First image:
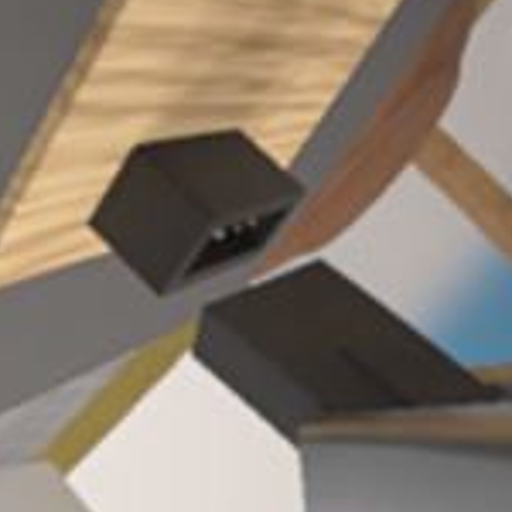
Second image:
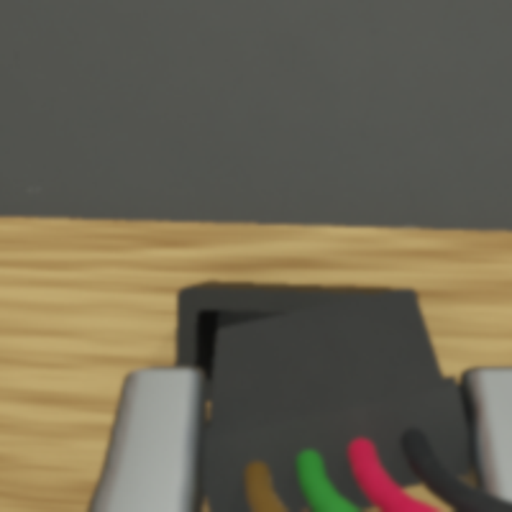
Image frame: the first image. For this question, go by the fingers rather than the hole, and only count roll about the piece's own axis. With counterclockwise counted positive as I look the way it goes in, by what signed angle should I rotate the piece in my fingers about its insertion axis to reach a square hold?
-12°

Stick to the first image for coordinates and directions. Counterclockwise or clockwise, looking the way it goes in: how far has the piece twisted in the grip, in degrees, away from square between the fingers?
counterclockwise, 12 degrees

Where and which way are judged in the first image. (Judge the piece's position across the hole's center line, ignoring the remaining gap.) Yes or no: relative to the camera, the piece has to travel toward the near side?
No

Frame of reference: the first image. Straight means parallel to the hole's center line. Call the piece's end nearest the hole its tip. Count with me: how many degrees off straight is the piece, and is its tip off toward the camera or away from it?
16 degrees, away from the camera.

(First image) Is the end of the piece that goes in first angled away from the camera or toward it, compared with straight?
away

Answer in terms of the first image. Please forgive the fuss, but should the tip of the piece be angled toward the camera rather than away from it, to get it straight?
Yes

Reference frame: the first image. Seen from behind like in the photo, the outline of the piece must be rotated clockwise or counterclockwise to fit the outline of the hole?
clockwise

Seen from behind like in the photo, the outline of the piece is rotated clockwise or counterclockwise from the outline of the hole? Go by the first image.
counterclockwise

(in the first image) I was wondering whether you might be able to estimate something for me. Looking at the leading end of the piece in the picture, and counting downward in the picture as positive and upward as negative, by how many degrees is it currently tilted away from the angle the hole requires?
+8°

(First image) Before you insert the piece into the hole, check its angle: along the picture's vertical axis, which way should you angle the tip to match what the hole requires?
Up

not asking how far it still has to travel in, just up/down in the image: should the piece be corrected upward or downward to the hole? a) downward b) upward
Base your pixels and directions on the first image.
b
